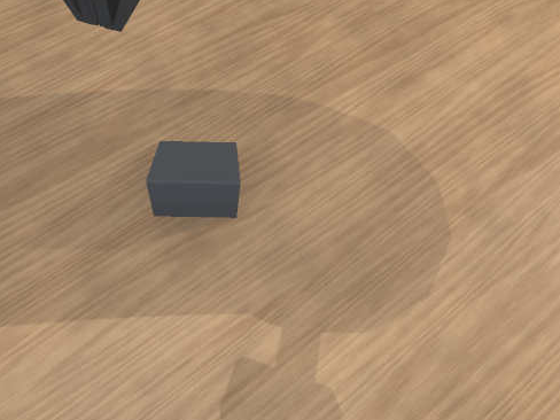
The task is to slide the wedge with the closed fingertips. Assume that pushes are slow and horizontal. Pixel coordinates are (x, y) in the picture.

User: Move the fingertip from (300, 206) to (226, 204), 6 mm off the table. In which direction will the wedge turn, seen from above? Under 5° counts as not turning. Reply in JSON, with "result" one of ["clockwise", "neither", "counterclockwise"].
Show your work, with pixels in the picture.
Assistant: In the picture, it goes mostly left.
The center of mass is at (195, 178). Projected to the push's height, it's at (196, 184).
The push's line passes below the center of mass.
Pushing left, below the center of mass, turns it clockwise.
Answer: {"result": "clockwise"}
